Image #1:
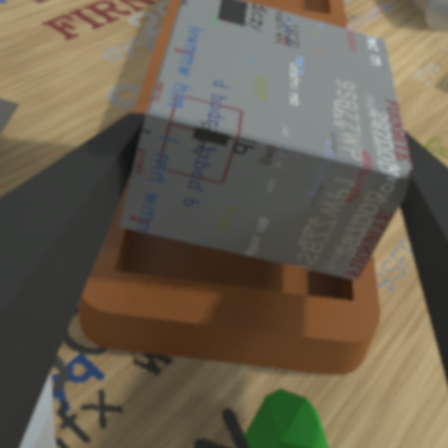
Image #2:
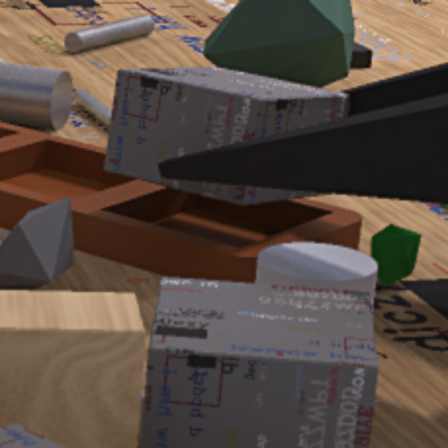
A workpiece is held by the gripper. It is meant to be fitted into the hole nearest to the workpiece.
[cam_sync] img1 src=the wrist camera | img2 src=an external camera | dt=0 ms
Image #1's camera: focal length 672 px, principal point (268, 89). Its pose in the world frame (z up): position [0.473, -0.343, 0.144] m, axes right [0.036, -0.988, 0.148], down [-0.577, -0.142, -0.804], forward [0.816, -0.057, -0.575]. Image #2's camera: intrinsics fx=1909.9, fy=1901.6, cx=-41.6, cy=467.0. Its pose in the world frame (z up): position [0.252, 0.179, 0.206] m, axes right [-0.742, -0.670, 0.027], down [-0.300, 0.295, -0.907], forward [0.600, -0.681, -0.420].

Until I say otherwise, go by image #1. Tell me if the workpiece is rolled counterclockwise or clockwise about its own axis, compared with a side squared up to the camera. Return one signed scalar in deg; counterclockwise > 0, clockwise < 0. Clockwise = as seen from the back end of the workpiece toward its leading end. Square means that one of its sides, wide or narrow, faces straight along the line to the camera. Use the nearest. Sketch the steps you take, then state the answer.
Across its leading end, its midline runs from (145, 148) to (346, 197)
Square to the camera, that would run from (150, 136) to (346, 209)
So it's rolled about 10° counterclockwise
Final answer: 10
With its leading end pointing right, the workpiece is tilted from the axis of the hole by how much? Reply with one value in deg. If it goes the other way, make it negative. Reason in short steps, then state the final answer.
Leading end at (248, 173)
30 mm back along its center line: (281, 83)
If it were straight, that would be at (264, 80)
The difference has a component of 16.9 px right
At about 4.19 px/mm, that's 16.9 / 4.19 = 4.0 mm
Its back end leans asin(4.0 / 30) = 8° that way, so its leading end points left
Final answer: -8
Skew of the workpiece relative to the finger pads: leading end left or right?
Left
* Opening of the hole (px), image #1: (243, 200)
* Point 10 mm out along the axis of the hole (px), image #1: (248, 173)
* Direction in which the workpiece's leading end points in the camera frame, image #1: [-0.28, 0.78, 0.56]
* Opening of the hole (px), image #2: (217, 210)
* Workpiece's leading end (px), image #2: (219, 183)
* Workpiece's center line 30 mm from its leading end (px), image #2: (233, 94)
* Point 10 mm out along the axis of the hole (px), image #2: (220, 182)
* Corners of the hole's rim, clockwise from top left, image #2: (99, 209), (198, 177), (335, 211), (239, 248)
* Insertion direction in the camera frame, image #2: [-0.03, 0.91, 0.42]
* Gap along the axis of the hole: 9.7 mm
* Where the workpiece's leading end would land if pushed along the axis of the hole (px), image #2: (216, 210)
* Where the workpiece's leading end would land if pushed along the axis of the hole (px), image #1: (243, 199)
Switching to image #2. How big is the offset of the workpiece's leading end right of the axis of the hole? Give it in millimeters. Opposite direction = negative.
-0.3
